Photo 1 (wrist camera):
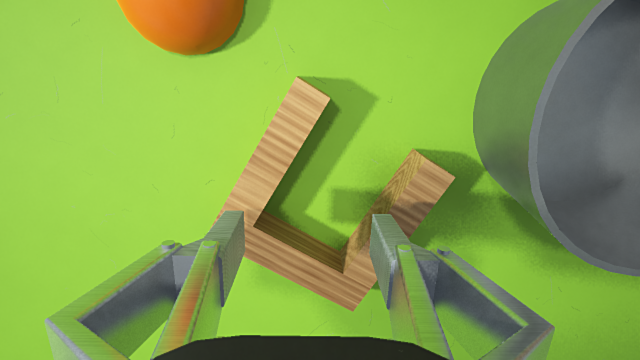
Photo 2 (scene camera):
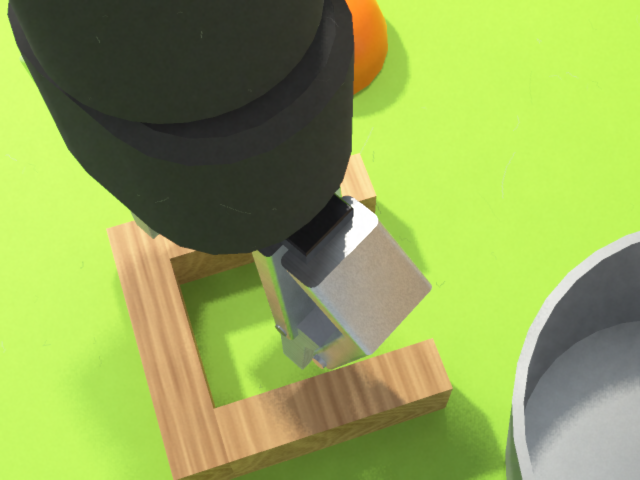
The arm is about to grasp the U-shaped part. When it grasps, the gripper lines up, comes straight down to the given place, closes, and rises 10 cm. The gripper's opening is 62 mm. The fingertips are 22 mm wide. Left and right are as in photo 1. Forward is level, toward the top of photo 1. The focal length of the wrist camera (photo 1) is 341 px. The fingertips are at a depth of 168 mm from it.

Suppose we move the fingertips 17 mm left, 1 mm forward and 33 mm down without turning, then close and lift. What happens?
A finger hits the U-shaped part on the way in.
